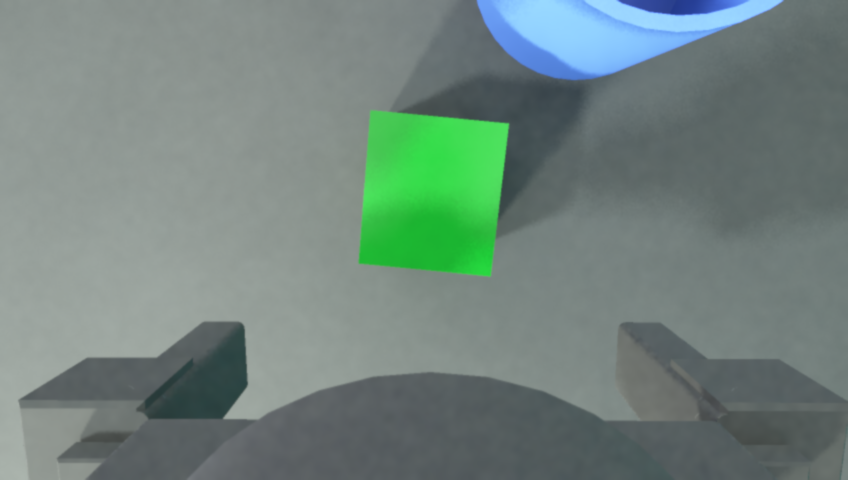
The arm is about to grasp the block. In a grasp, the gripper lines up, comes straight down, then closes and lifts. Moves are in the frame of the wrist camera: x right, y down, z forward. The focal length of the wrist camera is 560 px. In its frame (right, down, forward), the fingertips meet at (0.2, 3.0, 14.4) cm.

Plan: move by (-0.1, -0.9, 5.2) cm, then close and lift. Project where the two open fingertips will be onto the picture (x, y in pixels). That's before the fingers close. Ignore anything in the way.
(289, 299) and (561, 299)

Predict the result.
The fingers miss it, and close on air.
